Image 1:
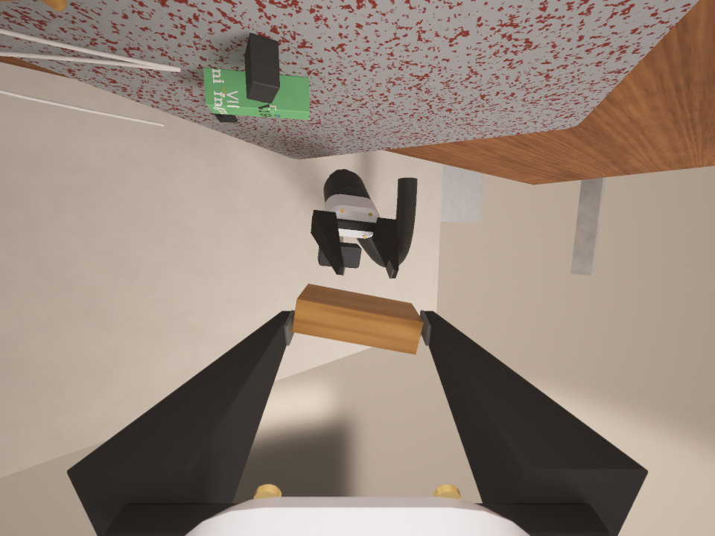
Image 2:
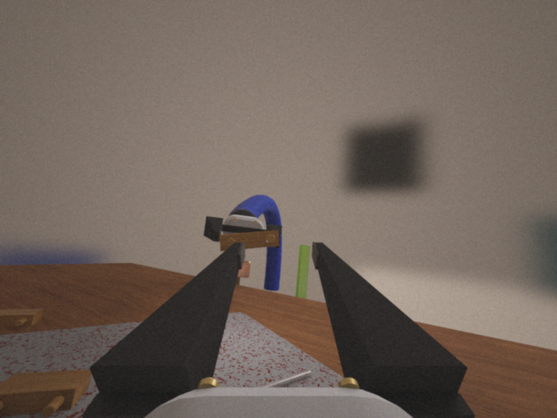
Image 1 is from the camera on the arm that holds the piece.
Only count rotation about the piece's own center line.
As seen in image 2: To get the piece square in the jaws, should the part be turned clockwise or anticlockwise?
clockwise
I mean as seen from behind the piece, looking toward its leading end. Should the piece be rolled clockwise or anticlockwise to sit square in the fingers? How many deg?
11 degrees anticlockwise
